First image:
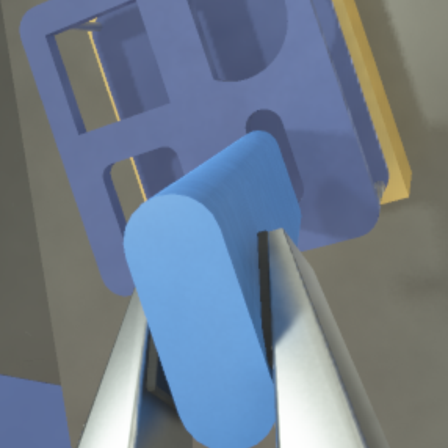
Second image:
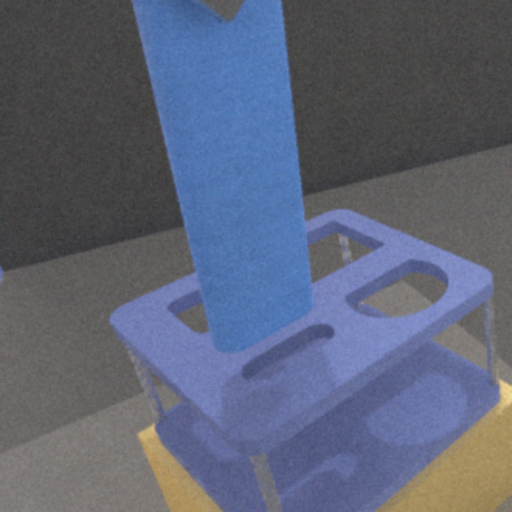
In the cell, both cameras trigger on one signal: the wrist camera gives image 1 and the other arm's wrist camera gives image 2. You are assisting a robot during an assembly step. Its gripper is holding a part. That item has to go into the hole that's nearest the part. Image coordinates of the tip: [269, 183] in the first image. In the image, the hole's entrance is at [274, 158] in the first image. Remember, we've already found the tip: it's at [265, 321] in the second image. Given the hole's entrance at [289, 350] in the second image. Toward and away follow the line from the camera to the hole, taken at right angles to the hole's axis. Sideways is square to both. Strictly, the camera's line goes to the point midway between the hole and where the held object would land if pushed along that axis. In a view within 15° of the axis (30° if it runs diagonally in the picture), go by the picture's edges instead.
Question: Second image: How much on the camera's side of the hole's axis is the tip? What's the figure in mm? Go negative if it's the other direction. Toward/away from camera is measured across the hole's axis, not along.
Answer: 2.8

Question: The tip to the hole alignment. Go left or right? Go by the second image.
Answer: Right

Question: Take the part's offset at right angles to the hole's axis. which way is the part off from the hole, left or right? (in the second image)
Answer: left

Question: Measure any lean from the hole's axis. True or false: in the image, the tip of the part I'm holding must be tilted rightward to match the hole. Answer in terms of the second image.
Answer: True

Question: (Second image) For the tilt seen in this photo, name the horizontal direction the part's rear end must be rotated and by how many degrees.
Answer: Left, 4°

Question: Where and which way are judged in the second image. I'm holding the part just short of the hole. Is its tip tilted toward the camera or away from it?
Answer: Away from the camera.

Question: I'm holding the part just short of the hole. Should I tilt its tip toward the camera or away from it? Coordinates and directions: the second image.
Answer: Toward the camera.

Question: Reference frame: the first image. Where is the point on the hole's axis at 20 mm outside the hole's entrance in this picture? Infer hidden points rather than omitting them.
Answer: [262, 167]

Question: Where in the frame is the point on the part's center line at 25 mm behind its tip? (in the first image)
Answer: [264, 193]

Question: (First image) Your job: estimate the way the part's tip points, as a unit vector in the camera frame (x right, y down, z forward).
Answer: [0.13, -0.04, 0.99]

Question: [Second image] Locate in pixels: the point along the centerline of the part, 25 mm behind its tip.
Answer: [256, 271]

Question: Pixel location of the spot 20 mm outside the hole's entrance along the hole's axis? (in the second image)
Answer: [279, 311]

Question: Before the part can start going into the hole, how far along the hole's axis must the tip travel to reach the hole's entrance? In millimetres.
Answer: 19.1 mm

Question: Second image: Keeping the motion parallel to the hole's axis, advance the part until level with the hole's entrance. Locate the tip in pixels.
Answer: [275, 359]

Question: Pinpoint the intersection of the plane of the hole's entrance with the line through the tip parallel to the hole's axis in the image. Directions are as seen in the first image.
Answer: [280, 174]

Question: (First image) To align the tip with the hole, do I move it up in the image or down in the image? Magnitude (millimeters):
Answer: 6.2 mm up

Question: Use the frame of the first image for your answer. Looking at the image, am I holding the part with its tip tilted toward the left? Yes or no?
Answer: Yes

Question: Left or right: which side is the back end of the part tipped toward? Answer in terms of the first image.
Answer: Right
